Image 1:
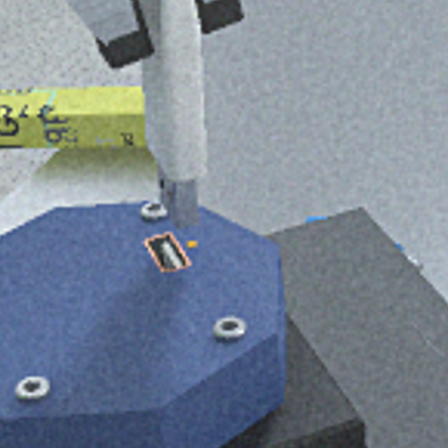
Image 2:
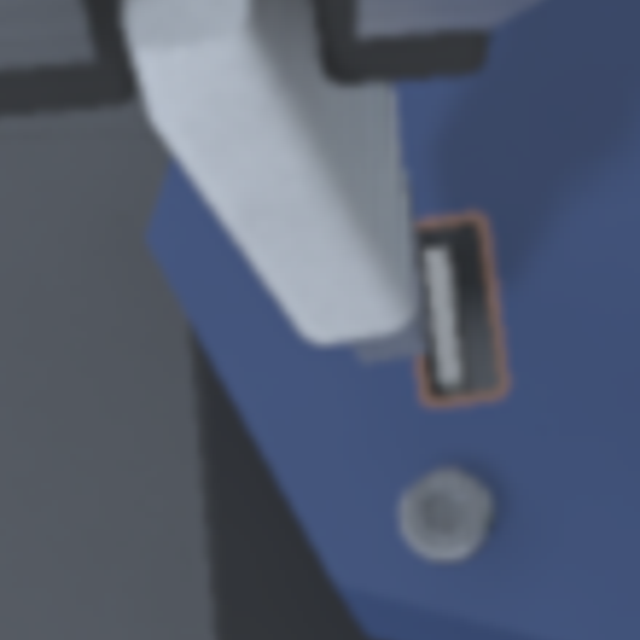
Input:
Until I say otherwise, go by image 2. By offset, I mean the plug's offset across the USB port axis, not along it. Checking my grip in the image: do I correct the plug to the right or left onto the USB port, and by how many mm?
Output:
Right, 3.4 mm
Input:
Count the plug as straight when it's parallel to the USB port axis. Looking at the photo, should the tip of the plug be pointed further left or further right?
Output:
It should be pointed further left.
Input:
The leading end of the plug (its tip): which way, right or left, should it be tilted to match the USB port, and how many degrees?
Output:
Left, 4.0°
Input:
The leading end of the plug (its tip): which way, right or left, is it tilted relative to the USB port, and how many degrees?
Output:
Right, 4.0°
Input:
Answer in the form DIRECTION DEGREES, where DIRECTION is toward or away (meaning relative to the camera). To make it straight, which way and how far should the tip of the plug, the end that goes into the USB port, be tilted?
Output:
away 2.1
